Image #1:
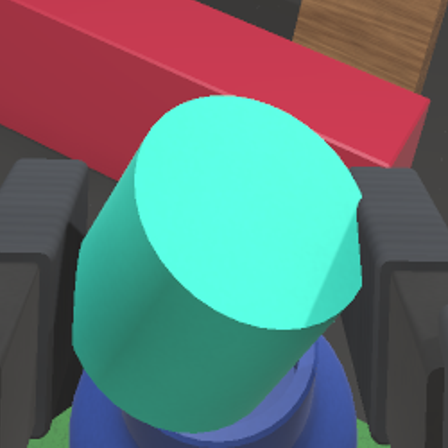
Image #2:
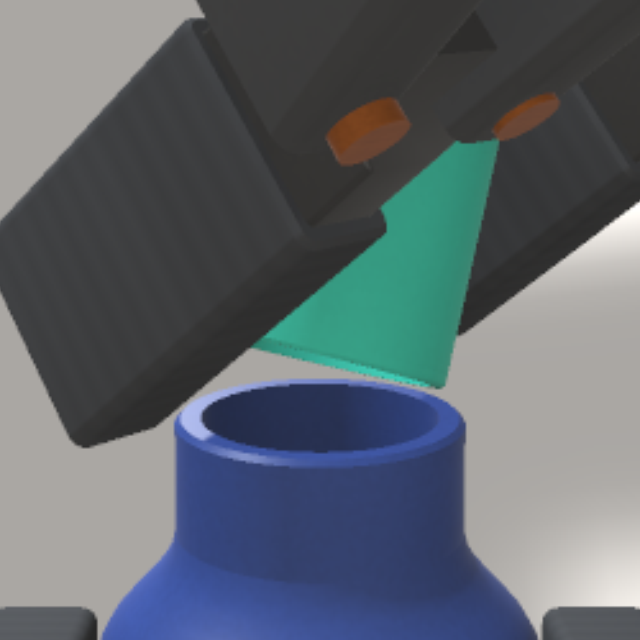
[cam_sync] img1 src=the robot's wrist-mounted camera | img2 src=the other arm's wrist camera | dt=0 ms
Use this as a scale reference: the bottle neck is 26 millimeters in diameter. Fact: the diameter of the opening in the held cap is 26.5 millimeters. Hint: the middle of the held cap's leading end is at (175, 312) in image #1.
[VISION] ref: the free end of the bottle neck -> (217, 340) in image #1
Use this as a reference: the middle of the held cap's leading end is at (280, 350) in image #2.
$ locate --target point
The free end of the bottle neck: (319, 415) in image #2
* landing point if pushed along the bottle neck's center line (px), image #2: (280, 429)
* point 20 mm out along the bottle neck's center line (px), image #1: (222, 254)
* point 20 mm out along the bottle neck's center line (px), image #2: (320, 194)

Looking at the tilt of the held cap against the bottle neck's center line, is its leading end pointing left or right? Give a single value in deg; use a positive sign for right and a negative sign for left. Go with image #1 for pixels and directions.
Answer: -21

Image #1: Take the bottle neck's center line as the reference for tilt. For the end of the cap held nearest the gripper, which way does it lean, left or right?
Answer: right

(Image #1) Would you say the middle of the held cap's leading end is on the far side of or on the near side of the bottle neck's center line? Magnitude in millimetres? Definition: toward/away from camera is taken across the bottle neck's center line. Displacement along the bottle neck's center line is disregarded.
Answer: 0 mm
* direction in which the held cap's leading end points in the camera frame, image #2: [-0.23, 0.96, -0.17]
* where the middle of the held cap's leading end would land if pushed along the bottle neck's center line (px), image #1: (175, 341)
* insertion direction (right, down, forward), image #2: [0.00, 0.99, 0.11]
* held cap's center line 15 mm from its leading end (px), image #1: (222, 249)
